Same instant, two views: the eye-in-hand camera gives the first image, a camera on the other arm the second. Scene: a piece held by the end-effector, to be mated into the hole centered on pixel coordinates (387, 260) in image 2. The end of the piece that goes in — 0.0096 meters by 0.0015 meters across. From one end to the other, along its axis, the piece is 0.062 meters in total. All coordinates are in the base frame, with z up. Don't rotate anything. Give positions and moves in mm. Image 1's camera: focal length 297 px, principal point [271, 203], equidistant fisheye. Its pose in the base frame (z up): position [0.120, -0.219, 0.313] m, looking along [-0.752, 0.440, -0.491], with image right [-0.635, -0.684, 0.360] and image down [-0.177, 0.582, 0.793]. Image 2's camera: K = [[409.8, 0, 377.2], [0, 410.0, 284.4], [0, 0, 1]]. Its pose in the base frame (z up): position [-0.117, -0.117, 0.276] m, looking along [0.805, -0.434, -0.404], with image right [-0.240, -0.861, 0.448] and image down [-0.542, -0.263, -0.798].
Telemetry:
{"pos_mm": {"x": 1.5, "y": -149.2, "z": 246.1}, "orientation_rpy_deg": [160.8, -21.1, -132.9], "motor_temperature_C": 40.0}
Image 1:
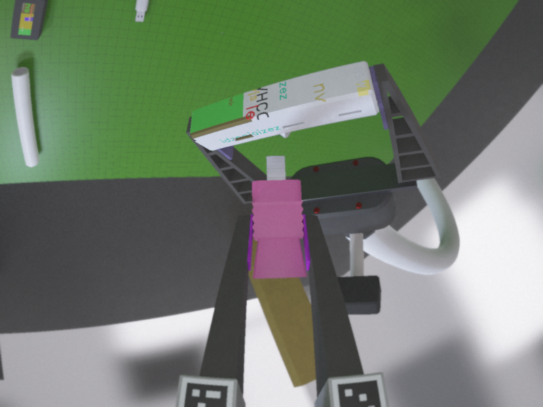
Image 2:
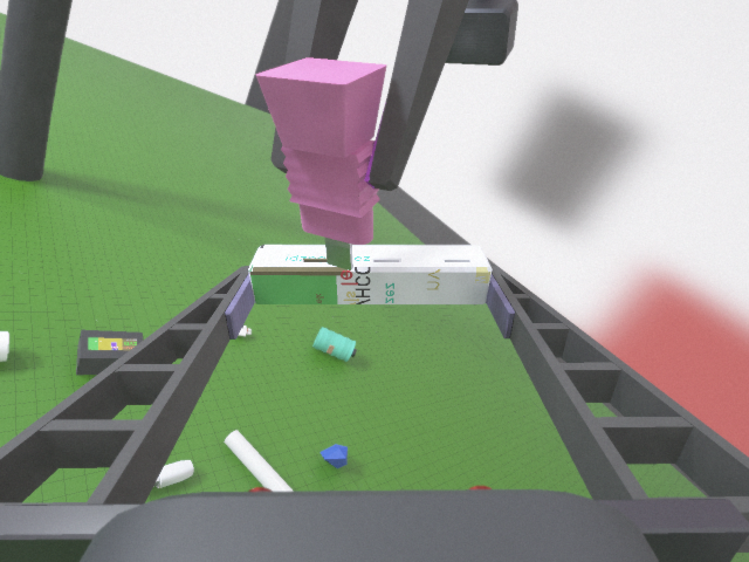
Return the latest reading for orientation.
[160.8, -21.1, -132.9]

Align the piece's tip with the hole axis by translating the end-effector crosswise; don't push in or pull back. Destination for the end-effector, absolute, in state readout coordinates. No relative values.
{"x": 12.9, "y": -167.2, "z": 255.2}
